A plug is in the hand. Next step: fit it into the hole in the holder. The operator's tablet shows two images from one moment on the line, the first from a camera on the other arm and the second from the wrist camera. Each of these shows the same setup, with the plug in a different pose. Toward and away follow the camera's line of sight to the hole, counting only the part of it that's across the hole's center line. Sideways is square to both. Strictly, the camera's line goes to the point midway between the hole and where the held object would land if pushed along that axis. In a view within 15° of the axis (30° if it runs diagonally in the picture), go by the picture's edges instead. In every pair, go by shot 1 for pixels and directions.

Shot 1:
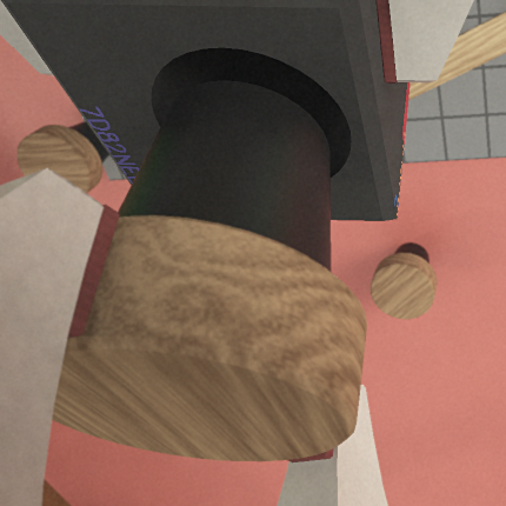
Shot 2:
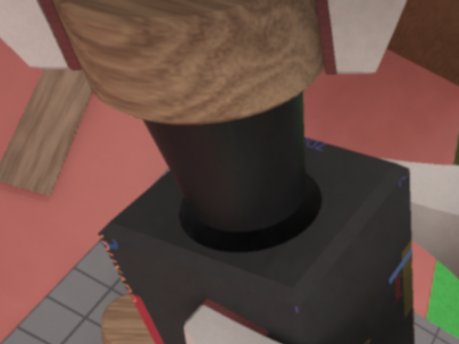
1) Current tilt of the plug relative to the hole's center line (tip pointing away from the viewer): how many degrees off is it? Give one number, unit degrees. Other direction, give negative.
0

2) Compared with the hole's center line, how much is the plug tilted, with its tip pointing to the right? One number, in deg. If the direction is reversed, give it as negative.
0

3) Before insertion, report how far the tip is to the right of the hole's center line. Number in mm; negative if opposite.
0
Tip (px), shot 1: (251, 141)
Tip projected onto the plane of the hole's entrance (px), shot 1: (254, 128)

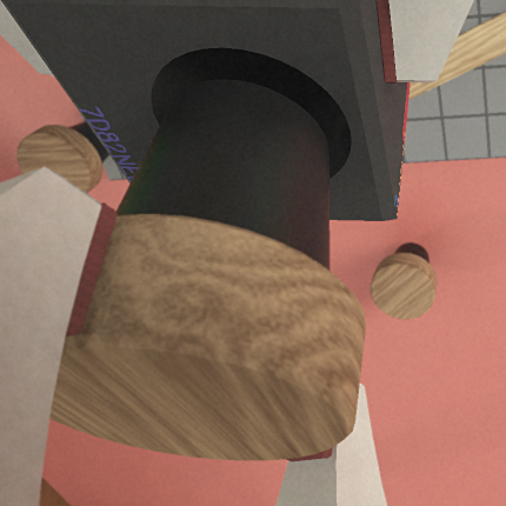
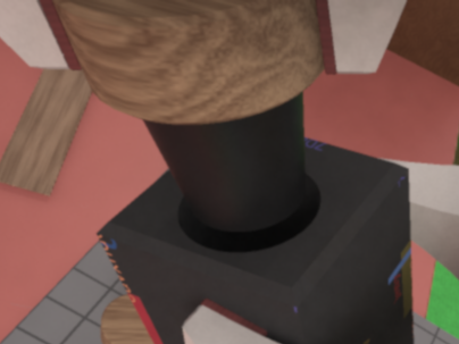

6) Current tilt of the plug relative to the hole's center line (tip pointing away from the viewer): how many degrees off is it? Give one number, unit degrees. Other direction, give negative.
0

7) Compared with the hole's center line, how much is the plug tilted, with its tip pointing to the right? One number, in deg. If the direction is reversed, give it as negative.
0

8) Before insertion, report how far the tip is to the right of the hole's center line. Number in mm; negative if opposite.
0
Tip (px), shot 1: (250, 140)
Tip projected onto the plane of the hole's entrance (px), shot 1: (253, 127)
